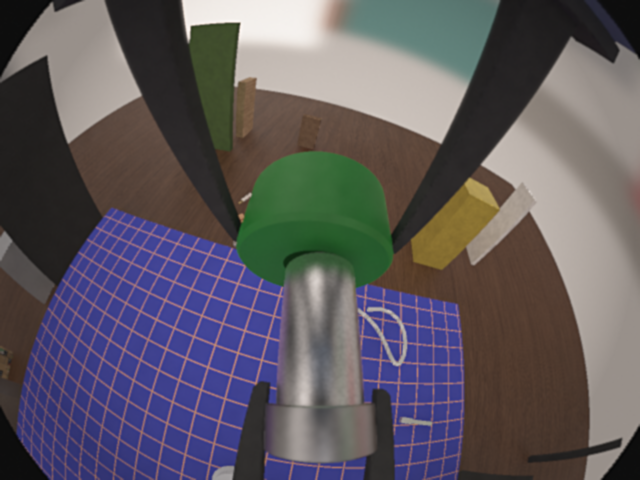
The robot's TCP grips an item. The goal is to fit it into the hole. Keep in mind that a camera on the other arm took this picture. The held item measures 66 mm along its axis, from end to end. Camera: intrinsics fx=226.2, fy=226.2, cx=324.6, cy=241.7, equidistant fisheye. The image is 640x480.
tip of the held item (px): [319, 269]
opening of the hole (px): [314, 266]
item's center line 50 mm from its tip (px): [320, 403]
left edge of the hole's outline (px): [283, 264]
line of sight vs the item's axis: 56°
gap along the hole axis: 4 mm
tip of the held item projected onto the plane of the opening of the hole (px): [320, 261]
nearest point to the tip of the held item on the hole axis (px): [314, 274]
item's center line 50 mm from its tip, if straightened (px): [312, 401]

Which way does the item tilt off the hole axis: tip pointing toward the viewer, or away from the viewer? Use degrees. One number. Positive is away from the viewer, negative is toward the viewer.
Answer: 8

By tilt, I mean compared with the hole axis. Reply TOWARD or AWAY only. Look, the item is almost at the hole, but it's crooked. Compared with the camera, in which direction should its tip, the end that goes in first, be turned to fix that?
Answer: TOWARD

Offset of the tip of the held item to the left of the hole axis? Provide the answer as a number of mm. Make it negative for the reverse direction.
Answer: -2

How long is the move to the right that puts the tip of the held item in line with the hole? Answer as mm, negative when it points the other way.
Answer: -2

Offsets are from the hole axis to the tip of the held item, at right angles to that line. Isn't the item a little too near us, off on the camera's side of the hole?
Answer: Yes

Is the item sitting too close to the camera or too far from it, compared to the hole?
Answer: Too close

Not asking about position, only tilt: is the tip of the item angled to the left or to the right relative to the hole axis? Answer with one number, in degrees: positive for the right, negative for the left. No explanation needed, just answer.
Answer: -3

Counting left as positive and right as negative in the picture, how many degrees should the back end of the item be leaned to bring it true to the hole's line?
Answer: 3°
